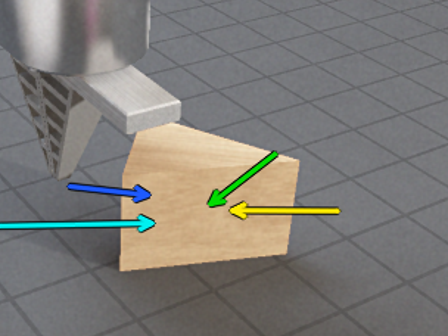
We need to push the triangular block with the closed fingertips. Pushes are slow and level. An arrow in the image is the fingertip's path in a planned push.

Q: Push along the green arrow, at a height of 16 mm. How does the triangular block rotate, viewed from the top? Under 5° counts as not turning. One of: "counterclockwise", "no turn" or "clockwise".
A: clockwise
